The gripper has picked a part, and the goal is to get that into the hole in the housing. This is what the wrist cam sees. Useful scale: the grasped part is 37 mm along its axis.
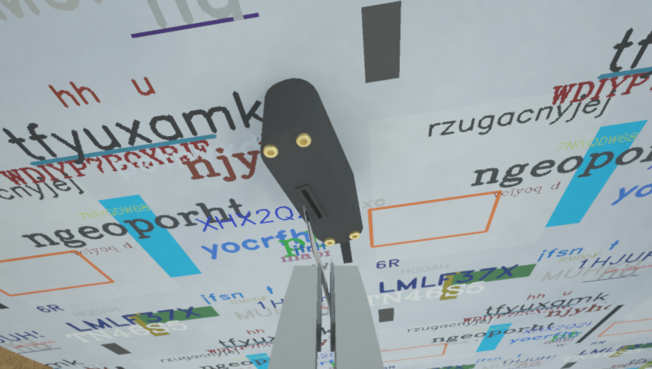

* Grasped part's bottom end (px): (306, 222)
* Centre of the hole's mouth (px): (312, 205)
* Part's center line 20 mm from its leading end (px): (317, 259)
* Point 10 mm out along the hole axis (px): (313, 224)
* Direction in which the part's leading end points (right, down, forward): [-0.23, -0.57, 0.79]
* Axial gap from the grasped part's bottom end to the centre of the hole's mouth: 10 mm
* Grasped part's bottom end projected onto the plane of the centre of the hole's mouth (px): (306, 203)
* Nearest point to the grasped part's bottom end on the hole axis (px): (313, 223)
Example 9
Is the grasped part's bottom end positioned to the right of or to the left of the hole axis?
Left
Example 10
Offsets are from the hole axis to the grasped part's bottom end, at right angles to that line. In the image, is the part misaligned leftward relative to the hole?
Yes
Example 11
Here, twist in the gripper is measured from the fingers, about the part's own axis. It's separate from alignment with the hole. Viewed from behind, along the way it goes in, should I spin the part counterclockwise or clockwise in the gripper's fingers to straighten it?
clockwise
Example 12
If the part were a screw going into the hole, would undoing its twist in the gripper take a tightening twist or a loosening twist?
It would take a tightening twist of 6 degrees.
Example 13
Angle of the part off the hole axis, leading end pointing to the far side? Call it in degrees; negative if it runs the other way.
11
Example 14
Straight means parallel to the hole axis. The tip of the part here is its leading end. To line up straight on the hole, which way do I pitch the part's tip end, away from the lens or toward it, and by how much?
Toward the lens, 11°
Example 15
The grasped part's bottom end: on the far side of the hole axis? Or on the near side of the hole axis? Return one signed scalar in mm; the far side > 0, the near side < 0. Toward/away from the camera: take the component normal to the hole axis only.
-1
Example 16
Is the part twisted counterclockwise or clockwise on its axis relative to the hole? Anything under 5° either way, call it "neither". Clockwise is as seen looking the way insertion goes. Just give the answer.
Clockwise
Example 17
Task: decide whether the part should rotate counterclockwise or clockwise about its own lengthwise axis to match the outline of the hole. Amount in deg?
16° counterclockwise
